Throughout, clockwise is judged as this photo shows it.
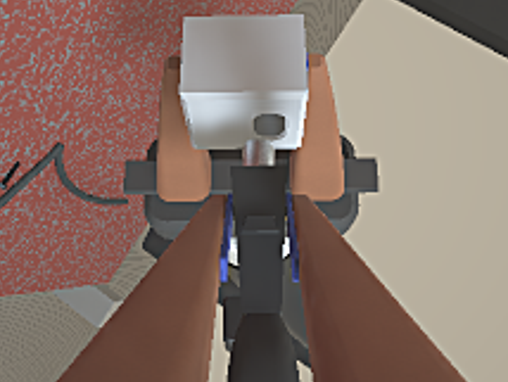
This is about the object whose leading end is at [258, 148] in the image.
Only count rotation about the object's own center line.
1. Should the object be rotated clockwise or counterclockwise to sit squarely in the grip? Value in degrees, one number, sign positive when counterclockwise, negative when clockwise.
0
